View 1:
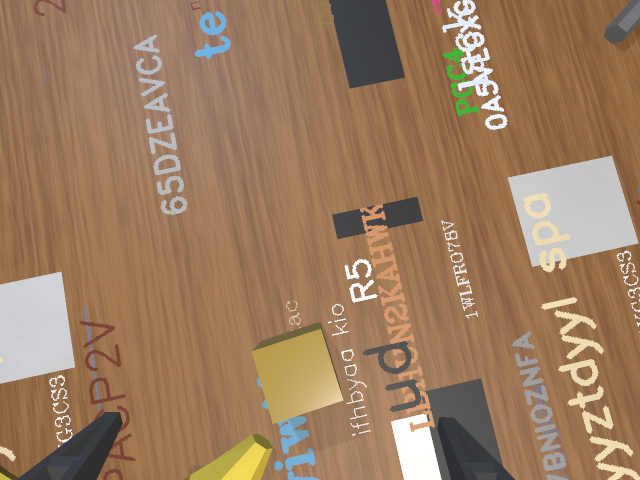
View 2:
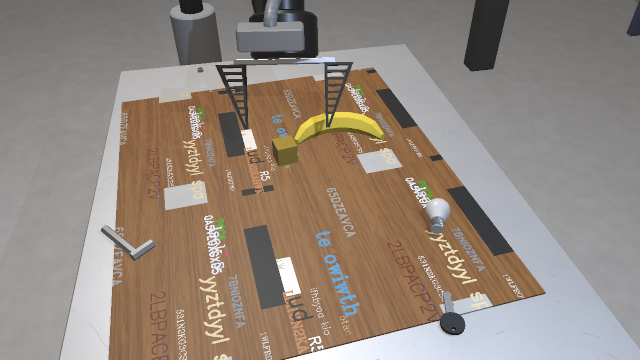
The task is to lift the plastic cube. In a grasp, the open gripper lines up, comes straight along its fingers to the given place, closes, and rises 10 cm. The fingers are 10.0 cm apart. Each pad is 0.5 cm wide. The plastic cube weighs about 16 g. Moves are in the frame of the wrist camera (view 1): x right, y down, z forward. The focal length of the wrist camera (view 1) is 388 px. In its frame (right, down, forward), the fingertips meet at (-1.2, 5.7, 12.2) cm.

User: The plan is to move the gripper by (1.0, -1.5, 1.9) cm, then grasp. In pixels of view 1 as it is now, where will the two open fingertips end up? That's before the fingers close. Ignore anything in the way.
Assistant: (176, 351) and (449, 356)

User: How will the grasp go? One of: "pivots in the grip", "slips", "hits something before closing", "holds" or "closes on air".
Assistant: holds
